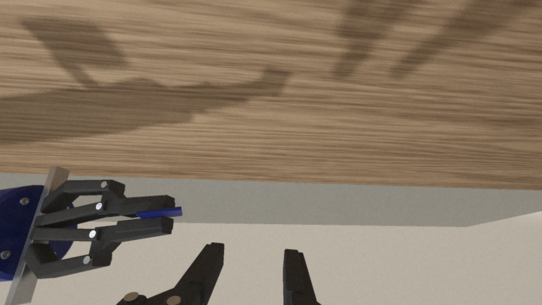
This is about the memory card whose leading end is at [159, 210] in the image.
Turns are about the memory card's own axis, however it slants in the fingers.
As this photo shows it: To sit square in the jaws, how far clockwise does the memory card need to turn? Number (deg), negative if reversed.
7
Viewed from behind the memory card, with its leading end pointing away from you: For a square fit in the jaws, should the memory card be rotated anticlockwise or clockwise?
anticlockwise
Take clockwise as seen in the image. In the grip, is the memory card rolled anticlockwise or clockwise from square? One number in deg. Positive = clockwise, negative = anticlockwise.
-7
